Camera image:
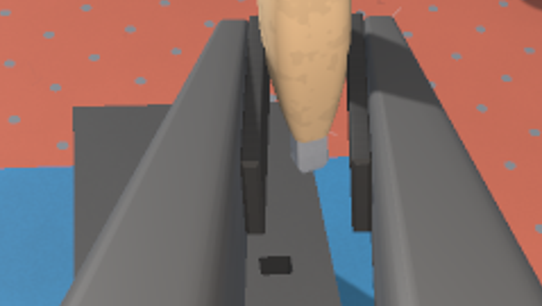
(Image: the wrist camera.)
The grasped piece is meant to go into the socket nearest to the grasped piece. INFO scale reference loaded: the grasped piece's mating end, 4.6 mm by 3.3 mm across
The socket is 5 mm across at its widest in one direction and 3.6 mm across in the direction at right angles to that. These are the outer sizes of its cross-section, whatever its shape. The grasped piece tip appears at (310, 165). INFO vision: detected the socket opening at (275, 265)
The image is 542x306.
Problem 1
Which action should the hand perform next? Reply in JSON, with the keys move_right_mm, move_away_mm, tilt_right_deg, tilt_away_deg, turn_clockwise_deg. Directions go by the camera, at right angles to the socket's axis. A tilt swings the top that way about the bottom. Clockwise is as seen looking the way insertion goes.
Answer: {"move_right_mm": -3.2, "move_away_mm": -0.4, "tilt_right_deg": 7, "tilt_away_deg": -2, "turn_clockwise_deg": 13}
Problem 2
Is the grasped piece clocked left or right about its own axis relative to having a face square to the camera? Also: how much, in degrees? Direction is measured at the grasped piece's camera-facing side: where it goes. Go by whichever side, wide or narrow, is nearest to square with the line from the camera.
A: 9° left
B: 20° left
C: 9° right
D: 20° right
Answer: D
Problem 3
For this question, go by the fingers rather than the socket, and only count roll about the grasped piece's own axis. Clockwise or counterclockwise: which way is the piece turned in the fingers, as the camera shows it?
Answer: counterclockwise
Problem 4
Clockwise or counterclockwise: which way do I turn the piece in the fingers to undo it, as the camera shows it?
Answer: clockwise
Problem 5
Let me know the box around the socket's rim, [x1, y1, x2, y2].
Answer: [258, 255, 293, 275]
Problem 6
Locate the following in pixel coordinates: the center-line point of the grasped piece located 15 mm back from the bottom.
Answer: (307, 81)
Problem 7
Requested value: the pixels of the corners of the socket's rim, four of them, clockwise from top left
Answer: (258, 257), (290, 255), (293, 273), (261, 275)
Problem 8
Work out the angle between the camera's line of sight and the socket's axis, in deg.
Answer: 41
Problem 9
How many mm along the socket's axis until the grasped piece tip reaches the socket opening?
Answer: 21 mm
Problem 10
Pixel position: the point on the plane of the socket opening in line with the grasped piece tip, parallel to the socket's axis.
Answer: (297, 265)
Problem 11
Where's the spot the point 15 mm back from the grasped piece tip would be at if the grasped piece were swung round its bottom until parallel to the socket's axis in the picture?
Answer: (320, 84)
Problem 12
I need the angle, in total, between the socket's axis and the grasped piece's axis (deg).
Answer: 7
